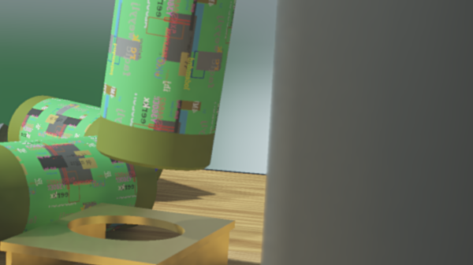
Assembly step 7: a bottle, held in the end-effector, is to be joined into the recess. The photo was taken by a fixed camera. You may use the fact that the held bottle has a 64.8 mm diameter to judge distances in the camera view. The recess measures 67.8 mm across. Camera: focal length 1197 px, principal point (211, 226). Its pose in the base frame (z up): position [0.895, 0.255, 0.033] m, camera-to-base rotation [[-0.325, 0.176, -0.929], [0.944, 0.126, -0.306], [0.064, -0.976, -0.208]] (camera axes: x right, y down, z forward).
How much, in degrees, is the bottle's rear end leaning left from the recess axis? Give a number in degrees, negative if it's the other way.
-5

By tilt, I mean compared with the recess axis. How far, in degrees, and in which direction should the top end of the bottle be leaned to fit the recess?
5° to the left

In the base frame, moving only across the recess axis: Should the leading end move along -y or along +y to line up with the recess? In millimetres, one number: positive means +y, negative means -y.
-16

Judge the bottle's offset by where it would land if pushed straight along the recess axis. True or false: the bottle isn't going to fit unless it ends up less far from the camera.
False

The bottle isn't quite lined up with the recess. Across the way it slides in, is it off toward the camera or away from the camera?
toward

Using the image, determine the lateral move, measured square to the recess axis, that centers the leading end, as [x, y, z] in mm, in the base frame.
[-5.4, -16.3, 0.0]

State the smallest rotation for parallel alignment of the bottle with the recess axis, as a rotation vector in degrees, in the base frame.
[5, 1, 0]

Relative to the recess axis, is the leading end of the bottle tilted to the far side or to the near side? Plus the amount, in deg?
Far side, 1 degree
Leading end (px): (152, 158)
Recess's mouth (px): (126, 227)
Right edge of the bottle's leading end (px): (206, 166)
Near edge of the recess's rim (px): (124, 240)
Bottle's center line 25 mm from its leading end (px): (159, 114)
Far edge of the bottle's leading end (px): (152, 149)
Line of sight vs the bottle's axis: 80 degrees
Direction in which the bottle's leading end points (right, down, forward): [-0.15, 0.96, 0.22]

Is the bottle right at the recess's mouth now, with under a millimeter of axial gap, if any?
No
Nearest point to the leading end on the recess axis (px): (129, 154)
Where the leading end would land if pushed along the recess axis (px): (148, 233)
